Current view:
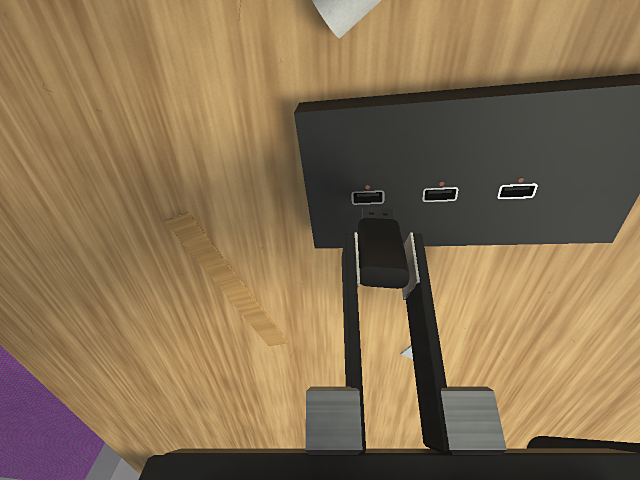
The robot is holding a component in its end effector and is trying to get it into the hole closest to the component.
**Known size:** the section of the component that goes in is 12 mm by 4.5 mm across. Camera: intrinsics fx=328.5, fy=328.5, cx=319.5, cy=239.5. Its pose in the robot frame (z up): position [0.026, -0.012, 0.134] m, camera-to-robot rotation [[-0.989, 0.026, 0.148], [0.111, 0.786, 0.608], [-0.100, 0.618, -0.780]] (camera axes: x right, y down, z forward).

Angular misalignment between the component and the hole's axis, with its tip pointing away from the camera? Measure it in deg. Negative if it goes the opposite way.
+8

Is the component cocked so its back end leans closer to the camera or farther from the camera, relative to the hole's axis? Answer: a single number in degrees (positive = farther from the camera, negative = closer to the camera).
-8

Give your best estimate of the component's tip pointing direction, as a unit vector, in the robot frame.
[0.01, 0.14, -0.99]

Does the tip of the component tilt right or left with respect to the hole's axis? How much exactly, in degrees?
Left, 1 degree

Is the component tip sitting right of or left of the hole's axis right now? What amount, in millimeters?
Right, 3.6 mm

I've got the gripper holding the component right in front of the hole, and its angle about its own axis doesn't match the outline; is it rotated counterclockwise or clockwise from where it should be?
It's rotated 6° clockwise from where it should be.

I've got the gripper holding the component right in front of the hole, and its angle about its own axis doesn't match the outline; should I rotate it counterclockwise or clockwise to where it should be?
Rotate it 6° counterclockwise.

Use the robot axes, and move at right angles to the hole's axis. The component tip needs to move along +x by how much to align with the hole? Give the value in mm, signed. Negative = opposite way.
+3.6

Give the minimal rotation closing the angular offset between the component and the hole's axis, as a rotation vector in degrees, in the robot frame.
[-8, 0, 0]

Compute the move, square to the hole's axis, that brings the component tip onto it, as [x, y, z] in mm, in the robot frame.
[3.6, 0.0, 0.0]

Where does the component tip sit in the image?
[377, 212]

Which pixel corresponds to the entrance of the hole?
[367, 197]

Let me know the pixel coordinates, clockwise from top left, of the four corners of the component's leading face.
[362, 207], [392, 208], [391, 218], [361, 216]

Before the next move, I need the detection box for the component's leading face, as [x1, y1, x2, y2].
[361, 207, 392, 218]

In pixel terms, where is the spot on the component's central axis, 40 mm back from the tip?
[382, 269]

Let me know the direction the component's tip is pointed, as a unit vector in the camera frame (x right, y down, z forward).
[0.11, -0.50, 0.86]

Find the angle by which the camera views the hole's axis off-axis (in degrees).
31 degrees

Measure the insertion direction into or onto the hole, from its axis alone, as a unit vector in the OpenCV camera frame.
[0.10, -0.62, 0.78]

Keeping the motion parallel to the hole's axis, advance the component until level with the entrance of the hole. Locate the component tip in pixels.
[376, 197]
